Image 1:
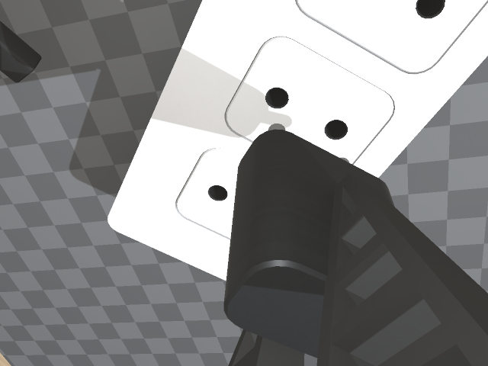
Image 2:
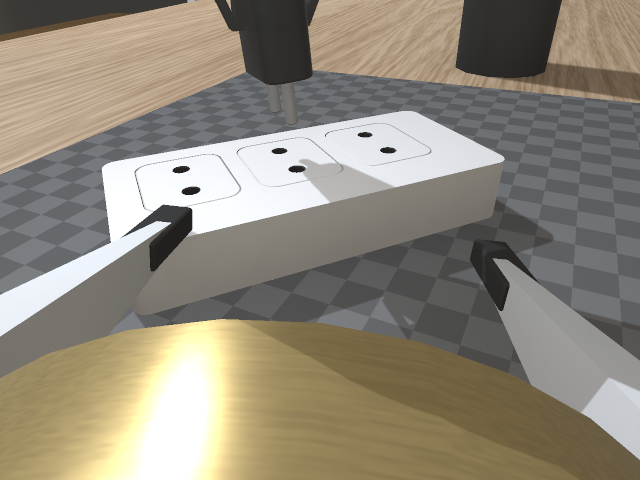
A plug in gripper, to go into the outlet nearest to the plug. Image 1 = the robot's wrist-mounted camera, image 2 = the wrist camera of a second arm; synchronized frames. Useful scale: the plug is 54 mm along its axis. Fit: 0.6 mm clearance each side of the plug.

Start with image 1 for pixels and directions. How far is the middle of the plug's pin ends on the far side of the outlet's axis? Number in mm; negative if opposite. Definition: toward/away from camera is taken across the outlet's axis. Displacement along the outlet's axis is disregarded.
0.6
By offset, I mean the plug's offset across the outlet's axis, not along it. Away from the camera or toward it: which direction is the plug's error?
Away from the camera.
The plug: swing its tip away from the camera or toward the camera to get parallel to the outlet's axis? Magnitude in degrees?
toward, 1°
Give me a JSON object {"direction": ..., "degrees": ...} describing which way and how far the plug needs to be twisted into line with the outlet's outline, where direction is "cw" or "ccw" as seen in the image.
{"direction": "ccw", "degrees": 2}
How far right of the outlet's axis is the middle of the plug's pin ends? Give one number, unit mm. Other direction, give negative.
1.1
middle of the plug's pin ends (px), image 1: [309, 147]
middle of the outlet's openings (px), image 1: [306, 114]
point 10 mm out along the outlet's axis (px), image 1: [305, 132]
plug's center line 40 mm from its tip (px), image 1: [324, 262]
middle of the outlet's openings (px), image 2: [287, 159]
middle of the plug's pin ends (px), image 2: [284, 117]
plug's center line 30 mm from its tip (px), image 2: [271, 28]
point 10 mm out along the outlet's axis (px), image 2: [286, 134]
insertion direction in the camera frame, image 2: [0.02, 0.83, 0.55]
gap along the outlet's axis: 16.3 mm
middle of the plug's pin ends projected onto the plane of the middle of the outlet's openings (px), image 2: [286, 158]
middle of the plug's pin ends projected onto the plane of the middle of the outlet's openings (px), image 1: [310, 116]
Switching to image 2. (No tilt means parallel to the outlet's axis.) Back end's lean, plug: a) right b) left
b
